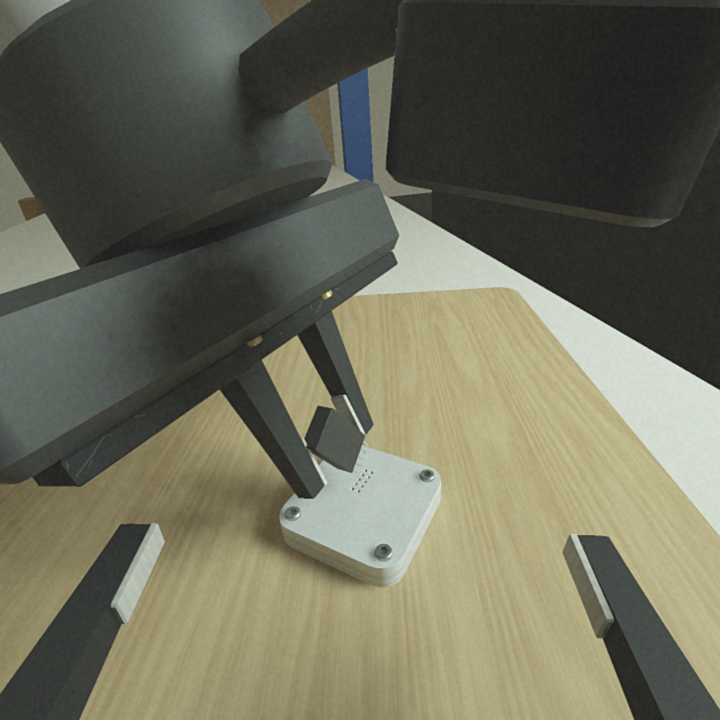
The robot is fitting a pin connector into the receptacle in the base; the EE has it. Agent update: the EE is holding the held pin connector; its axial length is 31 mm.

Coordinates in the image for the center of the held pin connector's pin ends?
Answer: x=360, y=458
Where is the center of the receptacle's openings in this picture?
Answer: x=362, y=480
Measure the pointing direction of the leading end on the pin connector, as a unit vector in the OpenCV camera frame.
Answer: [0.43, 0.48, 0.77]
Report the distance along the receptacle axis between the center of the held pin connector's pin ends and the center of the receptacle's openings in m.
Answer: 0.0109 m
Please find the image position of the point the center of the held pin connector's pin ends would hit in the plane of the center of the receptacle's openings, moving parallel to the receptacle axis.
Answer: x=362, y=480
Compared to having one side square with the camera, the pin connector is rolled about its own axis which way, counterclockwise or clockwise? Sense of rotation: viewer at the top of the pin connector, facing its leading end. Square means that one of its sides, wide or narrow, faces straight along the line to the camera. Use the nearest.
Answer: Counterclockwise
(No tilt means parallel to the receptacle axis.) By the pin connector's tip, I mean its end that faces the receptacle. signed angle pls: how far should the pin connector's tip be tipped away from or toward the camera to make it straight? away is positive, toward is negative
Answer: -26°
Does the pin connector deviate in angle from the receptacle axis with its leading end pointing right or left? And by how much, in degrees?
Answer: 23 deg right
